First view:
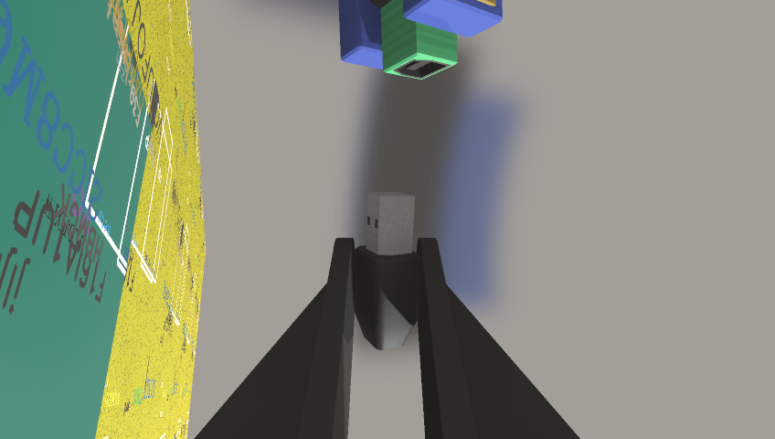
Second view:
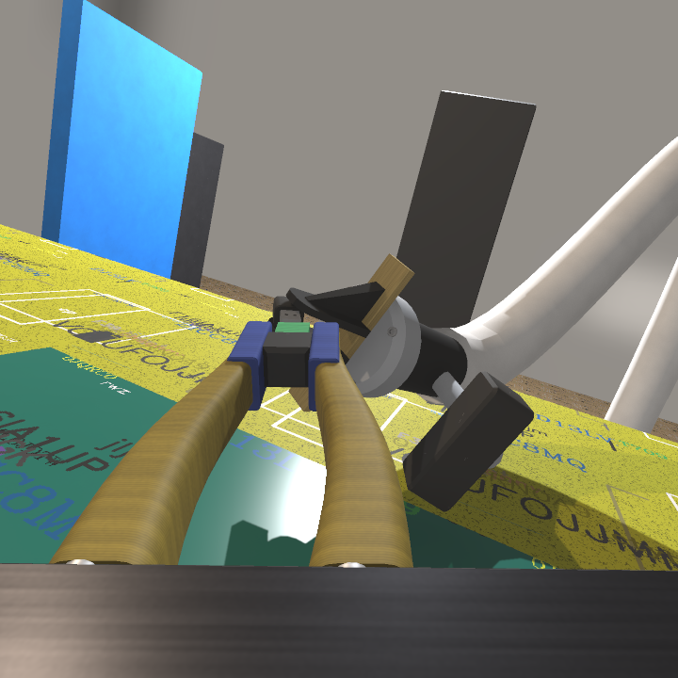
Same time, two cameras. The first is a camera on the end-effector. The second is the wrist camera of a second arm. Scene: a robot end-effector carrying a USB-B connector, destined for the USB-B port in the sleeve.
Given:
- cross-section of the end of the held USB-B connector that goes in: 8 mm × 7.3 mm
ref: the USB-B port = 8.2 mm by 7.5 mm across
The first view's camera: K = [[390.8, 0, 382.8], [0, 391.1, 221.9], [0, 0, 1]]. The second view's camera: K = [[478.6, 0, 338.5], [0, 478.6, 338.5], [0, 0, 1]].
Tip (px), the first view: (389, 193)
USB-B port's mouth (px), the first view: (419, 68)
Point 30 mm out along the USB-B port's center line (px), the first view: (424, 216)
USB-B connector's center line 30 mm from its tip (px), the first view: (384, 330)
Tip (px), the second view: (290, 327)
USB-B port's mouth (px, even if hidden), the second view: (294, 335)
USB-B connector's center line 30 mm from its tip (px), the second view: (286, 305)
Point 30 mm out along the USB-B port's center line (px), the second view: (300, 310)
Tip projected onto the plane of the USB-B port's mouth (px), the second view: (284, 351)
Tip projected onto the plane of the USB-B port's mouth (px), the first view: (385, 69)
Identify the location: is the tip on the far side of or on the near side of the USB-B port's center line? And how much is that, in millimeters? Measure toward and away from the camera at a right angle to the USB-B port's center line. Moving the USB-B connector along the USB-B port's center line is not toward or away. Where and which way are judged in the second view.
Far side, 7 mm
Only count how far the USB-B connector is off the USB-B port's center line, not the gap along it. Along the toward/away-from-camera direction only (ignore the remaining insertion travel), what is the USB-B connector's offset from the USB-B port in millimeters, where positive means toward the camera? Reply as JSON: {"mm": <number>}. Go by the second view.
{"mm": -7}
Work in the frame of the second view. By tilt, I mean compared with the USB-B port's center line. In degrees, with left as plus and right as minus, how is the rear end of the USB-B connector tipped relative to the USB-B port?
+9°
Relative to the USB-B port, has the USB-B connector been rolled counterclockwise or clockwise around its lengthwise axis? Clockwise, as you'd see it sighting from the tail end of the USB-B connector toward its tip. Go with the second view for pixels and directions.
Counterclockwise
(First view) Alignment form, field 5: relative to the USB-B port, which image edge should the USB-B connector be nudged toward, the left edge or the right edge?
Right edge
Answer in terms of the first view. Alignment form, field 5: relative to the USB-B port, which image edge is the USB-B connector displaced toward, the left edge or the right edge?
Left edge
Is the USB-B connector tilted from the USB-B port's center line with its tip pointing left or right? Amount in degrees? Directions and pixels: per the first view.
Right, 5 deg
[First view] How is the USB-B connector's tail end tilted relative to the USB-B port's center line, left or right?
Left
